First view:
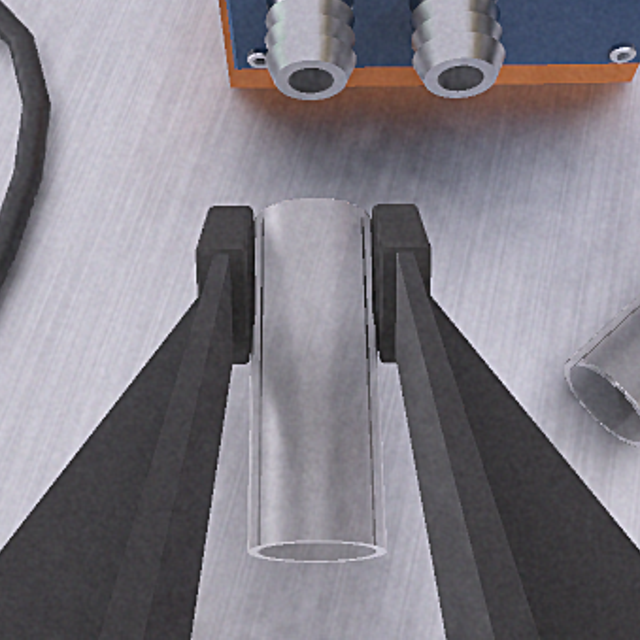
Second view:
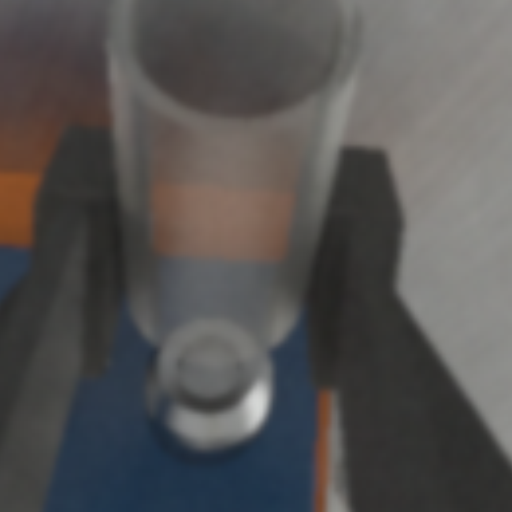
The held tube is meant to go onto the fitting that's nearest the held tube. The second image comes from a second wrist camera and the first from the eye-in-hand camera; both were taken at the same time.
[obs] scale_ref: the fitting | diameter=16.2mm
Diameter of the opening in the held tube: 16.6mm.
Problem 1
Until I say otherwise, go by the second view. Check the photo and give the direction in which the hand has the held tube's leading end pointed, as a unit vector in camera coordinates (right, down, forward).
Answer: [-0.15, 0.50, 0.86]
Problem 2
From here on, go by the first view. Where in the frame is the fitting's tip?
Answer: x=310, y=80
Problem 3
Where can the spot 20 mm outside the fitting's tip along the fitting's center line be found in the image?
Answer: x=312, y=181
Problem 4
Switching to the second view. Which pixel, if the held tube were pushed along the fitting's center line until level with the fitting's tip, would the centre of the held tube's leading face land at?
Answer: x=209, y=365
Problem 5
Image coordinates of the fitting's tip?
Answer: x=209, y=365
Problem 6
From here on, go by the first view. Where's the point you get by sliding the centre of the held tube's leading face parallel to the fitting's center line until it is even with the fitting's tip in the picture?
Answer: x=310, y=80
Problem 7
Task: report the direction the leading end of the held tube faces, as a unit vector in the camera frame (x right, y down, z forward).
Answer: [0.00, -0.88, 0.47]
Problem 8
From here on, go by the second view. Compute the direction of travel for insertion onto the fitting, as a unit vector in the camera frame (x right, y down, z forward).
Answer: [-0.15, 0.50, 0.86]
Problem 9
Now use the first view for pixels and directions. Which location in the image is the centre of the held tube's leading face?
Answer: x=312, y=223
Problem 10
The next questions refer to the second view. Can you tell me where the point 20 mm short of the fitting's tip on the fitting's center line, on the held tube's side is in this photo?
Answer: x=214, y=306
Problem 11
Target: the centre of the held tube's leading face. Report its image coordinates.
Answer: x=216, y=280
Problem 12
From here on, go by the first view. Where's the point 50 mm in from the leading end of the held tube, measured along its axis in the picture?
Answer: x=316, y=546
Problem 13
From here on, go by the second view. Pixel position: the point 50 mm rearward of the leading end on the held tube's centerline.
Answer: x=236, y=29
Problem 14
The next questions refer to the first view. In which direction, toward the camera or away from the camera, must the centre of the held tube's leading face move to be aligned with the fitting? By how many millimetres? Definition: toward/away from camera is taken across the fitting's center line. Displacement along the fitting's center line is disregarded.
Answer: 0 mm
